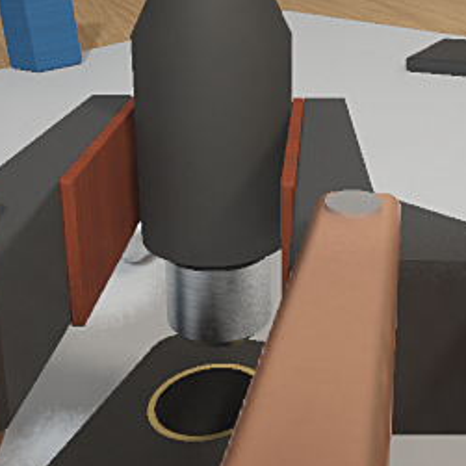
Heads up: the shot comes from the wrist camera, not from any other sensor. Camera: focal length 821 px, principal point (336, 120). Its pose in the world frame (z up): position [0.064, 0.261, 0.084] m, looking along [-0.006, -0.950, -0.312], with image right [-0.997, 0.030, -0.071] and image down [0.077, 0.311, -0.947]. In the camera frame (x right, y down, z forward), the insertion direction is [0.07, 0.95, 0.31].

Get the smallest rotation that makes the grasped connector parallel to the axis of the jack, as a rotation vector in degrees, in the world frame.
[-1, 5, 0]
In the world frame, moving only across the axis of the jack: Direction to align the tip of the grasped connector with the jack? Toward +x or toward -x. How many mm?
1.9 mm +x
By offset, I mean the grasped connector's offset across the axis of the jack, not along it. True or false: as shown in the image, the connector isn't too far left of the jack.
True
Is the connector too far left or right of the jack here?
right
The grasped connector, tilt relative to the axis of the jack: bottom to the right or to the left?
Left
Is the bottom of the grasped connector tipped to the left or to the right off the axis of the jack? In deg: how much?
5° left
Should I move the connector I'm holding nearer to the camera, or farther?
I should move it nearer.
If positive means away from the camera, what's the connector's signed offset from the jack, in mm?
+4.3 mm
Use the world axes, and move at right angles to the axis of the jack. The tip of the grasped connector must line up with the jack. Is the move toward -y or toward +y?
+y
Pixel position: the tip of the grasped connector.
(220, 327)
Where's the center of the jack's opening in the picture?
(209, 400)
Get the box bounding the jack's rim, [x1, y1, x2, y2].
[154, 367, 262, 436]
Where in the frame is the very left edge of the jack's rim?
(154, 410)
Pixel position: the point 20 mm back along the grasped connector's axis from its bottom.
(216, 189)
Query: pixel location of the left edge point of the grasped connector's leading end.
(183, 331)
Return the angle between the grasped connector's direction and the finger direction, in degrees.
90
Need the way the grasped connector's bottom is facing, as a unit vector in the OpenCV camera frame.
[-0.02, 0.96, 0.29]
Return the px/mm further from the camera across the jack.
4.6
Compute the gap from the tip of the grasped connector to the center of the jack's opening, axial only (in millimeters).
7.8
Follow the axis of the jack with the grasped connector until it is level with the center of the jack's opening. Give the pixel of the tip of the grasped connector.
(227, 377)
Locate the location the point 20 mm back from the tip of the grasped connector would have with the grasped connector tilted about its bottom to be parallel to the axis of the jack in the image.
(202, 191)
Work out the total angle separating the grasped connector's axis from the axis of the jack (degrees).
5
